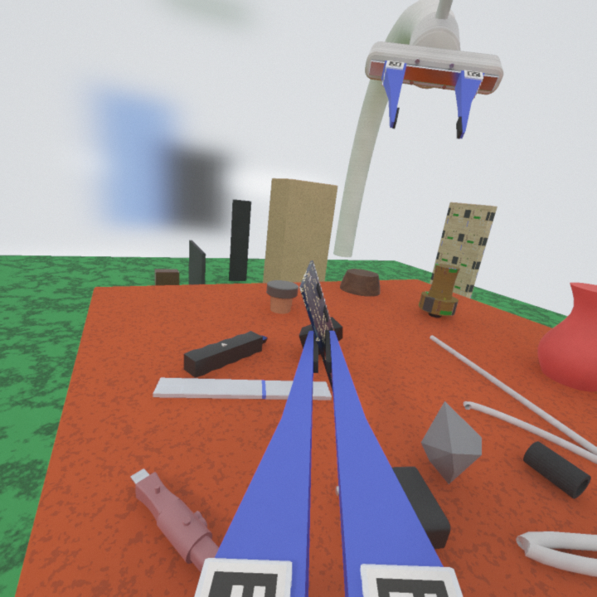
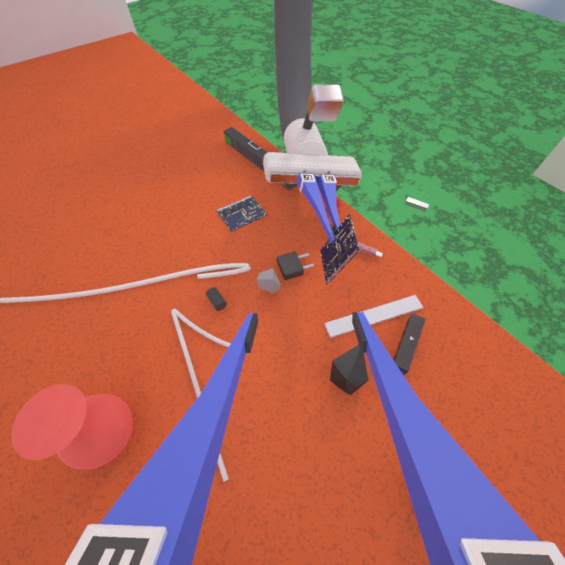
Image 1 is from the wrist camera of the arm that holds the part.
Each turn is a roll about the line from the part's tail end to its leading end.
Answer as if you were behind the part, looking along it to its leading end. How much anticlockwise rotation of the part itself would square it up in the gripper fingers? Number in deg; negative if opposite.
-15
